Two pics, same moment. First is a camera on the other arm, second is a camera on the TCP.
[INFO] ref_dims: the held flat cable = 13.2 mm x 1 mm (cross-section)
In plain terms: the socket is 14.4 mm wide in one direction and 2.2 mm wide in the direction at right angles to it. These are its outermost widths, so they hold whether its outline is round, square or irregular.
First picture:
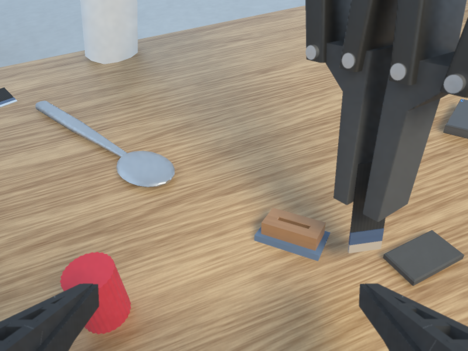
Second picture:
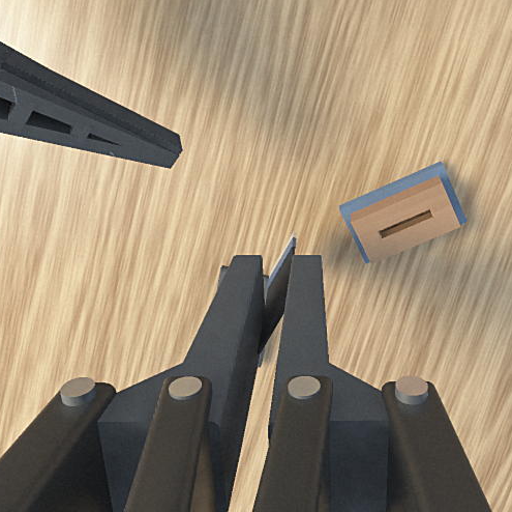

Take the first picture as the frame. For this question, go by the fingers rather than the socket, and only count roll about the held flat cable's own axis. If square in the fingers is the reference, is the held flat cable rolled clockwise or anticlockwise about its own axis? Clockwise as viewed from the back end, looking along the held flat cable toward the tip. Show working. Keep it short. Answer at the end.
Across its tip, its midline runs from x=348, y=252 to x=380, y=247
Square in the fingers, that would run from x=353, y=257 to x=374, y=243
So it's rolled about 30° clockwise
Answer: Clockwise
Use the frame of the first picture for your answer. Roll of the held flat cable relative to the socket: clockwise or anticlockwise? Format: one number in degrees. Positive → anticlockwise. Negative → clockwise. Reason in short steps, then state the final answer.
Across its tip, its midline runs from x=348, y=252 to x=380, y=247
Matched to the socket, that would run from x=347, y=245 to x=381, y=254
So it's rolled about 35° anticlockwise
Answer: 35
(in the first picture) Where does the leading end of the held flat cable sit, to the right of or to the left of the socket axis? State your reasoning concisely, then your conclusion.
Tip at x=364, y=250, socket at x=293, y=222
Gap along the axis ≈ 1.8 mm
Pushed straight in, it lands at x=363, y=253
Its miss has a component of 73.5 px to the right
Scale that way ≈ 2.45 px/mm
Offset = 73.5 / 2.45 = 30.0 mm
Answer: Right
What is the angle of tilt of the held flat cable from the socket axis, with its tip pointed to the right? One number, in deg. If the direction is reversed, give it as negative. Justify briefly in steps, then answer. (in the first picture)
Tip at x=364, y=250
10 mm back along its center line: x=367, y=230
If it were straight, that would be at x=368, y=230
The difference has a component of 1.5 px to the left
At about 2.77 px/mm, that's 1.5 / 2.77 = 0.5 mm
Its back end leans asin(0.5 / 10) = 3° that way, so its tip points to the right
Answer: 3
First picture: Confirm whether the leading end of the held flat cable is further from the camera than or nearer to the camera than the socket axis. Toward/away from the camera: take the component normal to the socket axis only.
Nearer
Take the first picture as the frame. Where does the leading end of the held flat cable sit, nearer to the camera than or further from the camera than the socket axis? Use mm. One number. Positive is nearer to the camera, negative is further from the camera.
13.0
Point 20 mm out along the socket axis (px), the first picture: x=296, y=183
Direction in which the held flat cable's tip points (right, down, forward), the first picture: [0.06, 0.87, 0.49]
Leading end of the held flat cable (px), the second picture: x=283, y=253
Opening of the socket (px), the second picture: x=405, y=224
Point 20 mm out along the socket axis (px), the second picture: x=414, y=257
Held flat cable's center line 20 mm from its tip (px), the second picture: x=278, y=286
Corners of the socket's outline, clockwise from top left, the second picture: x=378, y=231, x=430, y=210, x=433, y=217, x=382, y=239
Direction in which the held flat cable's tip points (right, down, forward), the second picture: [-0.03, -0.32, 0.95]
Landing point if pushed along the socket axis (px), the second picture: x=283, y=250
